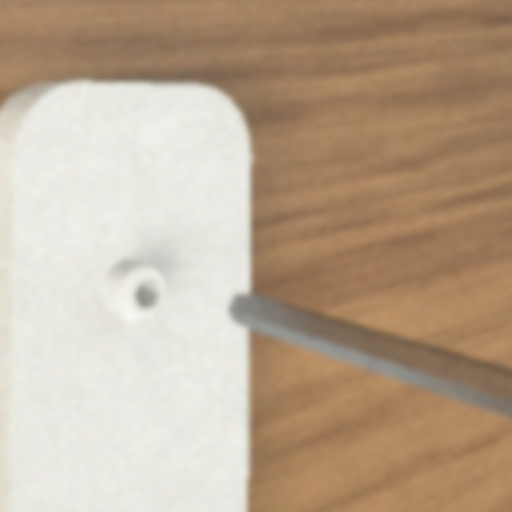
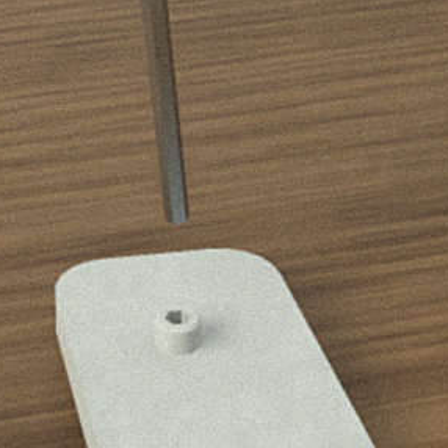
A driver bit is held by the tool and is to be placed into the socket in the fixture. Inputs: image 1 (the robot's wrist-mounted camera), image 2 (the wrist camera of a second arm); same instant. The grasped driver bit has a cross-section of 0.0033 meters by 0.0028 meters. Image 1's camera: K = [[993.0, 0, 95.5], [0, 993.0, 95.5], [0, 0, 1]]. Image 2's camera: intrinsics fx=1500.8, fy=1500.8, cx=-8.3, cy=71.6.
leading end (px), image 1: [240, 307]
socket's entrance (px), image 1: [147, 293]
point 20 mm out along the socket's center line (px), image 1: [282, 330]
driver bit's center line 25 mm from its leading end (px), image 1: [447, 372]
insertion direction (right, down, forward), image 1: [-0.56, 0.00, 0.83]
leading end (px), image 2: [177, 219]
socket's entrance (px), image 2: [177, 317]
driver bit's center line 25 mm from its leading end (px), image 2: [158, 44]
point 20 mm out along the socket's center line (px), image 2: [179, 185]
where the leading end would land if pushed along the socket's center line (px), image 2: [176, 312]
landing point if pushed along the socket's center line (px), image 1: [147, 283]
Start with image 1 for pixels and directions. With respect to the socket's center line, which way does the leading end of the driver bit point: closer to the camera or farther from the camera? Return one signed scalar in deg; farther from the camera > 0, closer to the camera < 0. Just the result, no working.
+6
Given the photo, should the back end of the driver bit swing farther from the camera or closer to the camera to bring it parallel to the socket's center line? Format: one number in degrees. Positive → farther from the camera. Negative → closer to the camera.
+6
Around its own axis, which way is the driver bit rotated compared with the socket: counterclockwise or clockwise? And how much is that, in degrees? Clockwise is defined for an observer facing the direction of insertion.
counterclockwise, 1°
